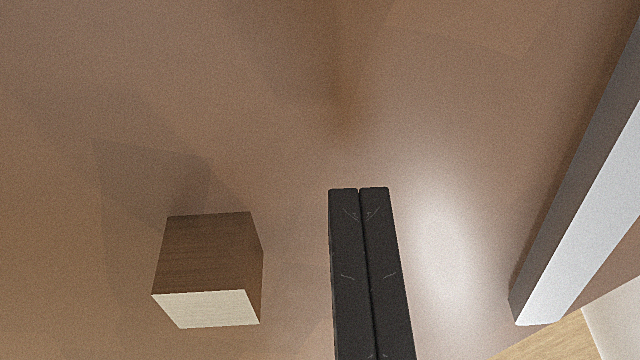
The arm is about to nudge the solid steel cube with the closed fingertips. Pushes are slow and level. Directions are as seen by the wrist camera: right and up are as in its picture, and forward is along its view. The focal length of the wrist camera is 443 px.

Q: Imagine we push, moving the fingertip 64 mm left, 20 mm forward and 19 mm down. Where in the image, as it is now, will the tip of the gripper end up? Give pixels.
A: (135, 271)

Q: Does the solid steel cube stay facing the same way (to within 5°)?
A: No
